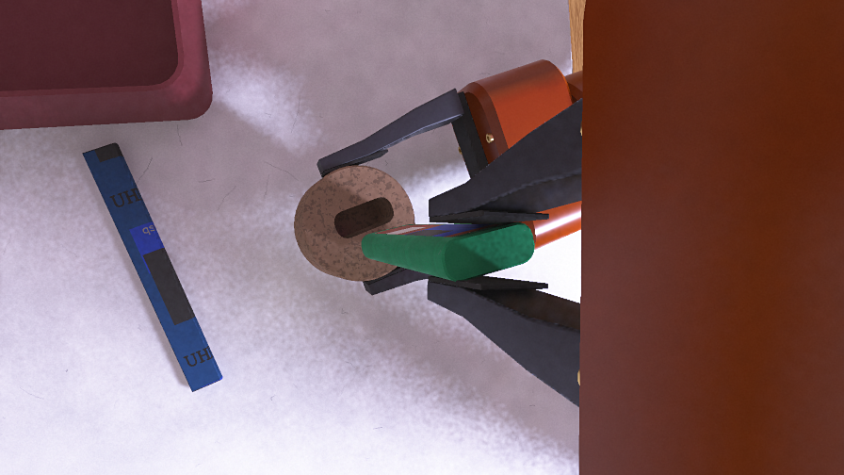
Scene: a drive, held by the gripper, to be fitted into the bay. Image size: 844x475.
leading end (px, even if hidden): x=390, y=241
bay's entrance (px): x=364, y=217
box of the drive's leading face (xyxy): [362, 226, 417, 257]
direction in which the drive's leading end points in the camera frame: [-0.33, -0.03, 0.94]
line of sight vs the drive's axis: 16°
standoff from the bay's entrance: 8.9 mm
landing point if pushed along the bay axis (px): x=384, y=241
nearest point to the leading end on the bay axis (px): x=369, y=216
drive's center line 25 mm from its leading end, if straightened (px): x=409, y=240
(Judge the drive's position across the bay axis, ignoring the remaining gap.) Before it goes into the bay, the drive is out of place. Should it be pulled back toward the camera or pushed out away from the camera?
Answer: Pulled back
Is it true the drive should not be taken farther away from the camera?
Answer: Yes
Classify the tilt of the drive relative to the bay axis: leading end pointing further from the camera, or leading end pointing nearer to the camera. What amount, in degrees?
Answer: 3° further
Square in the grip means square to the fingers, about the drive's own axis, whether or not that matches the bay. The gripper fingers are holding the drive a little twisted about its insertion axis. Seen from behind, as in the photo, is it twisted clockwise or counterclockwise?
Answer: Counterclockwise
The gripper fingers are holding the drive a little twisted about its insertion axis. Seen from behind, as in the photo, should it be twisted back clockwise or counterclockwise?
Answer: Clockwise
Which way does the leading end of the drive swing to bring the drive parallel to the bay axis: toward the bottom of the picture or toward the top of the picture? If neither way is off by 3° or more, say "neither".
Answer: neither
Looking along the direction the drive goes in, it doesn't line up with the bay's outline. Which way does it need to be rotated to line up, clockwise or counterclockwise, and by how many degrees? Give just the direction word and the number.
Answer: counterclockwise 8
